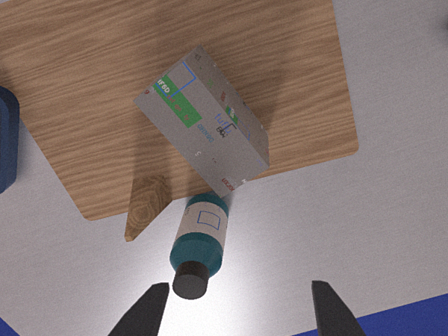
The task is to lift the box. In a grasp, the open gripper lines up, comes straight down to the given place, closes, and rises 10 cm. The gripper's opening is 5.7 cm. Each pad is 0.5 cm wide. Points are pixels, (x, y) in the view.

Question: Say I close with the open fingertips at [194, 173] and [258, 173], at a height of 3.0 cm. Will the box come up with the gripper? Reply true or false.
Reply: false
